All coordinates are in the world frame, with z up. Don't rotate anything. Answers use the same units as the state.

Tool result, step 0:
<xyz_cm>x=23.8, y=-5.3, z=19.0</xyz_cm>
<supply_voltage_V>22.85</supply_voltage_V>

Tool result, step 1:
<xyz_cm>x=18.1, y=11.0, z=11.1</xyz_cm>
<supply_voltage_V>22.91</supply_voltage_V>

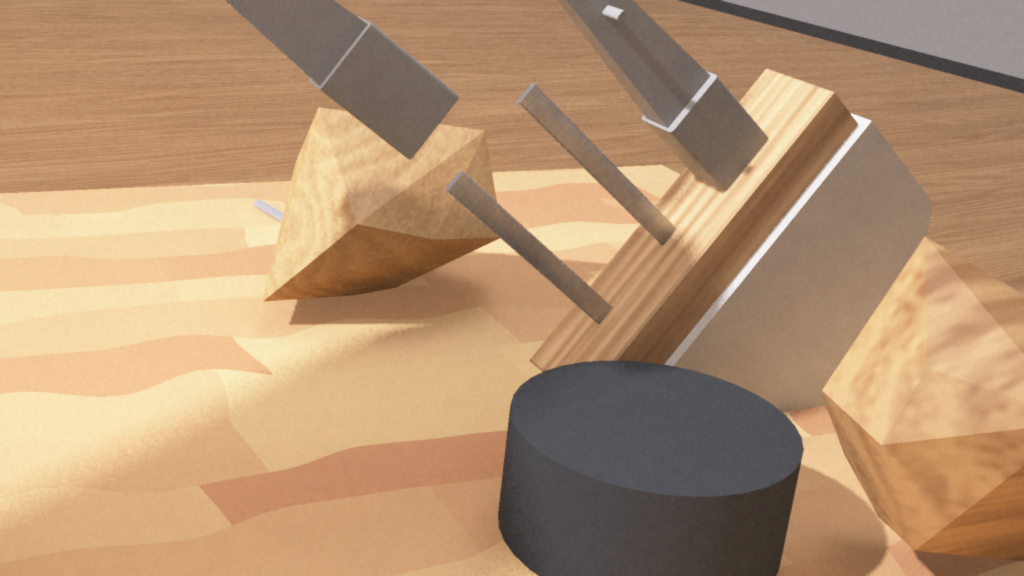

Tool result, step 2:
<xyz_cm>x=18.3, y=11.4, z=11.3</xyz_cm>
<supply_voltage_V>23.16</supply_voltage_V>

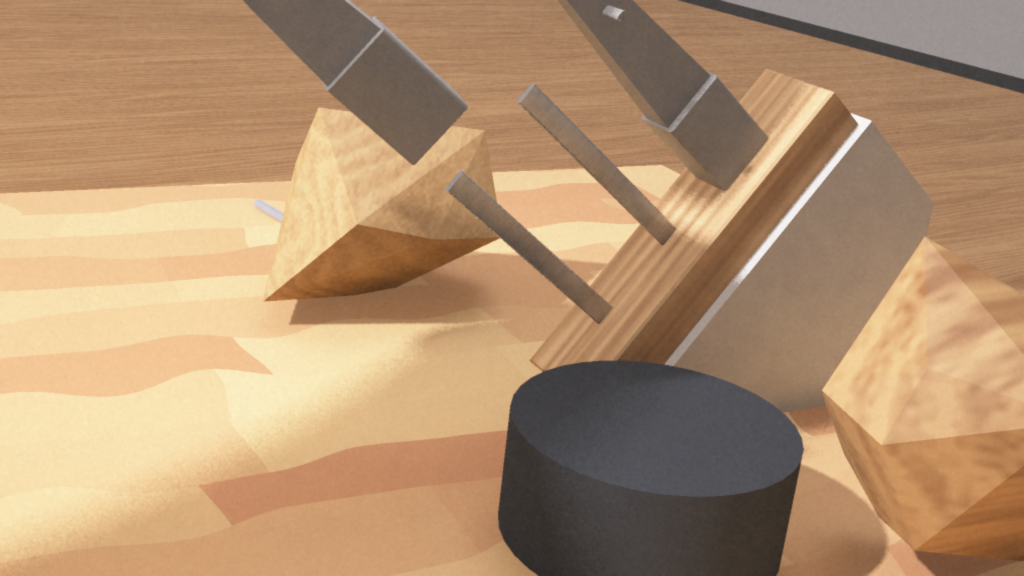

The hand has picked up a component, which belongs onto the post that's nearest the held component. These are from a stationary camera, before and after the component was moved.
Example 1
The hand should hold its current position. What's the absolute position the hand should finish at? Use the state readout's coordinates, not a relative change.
x=18.3, y=11.4, z=11.3
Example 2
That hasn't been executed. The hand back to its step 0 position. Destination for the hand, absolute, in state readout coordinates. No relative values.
x=23.8, y=-5.3, z=19.0
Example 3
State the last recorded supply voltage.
23.16 V
